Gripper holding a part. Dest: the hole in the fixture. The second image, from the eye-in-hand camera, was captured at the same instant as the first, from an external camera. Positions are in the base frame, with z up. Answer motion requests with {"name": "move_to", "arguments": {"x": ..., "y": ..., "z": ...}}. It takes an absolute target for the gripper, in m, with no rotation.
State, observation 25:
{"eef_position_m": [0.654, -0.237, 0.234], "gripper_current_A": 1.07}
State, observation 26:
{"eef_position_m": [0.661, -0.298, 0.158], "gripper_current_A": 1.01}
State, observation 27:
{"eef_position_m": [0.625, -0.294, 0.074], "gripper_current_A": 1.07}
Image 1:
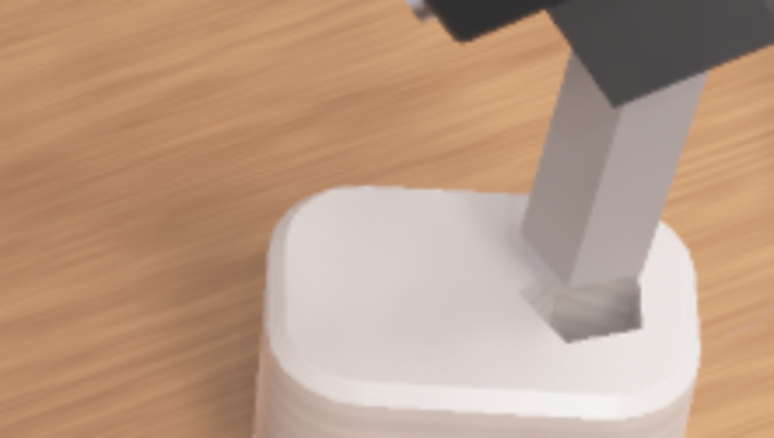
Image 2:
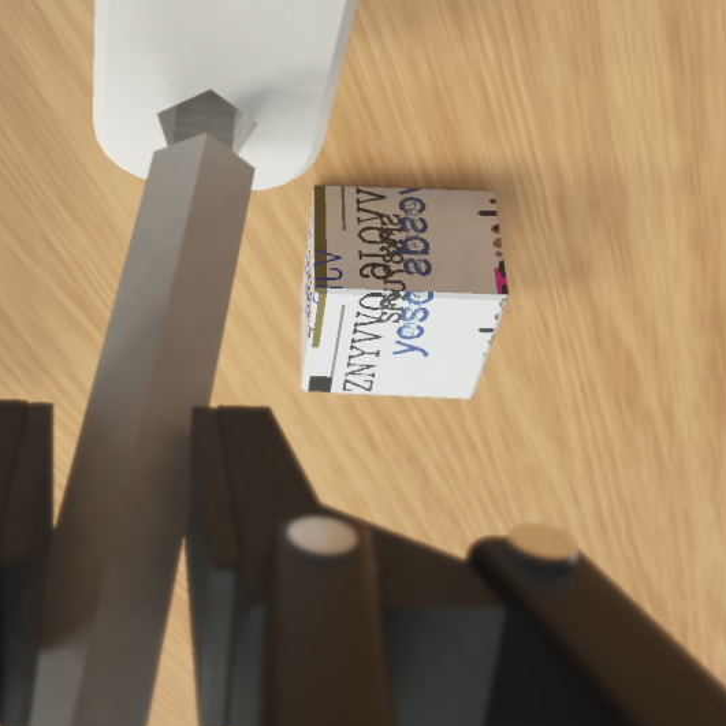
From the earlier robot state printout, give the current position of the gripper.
[0.625, -0.294, 0.074]
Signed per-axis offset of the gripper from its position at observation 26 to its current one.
[-0.036, 0.004, -0.084]
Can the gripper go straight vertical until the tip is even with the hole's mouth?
{"name": "move_to", "arguments": {"x": 0.625, "y": -0.294, "z": 0.067}}
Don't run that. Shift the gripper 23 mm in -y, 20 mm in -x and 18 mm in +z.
{"name": "move_to", "arguments": {"x": 0.605, "y": -0.317, "z": 0.092}}
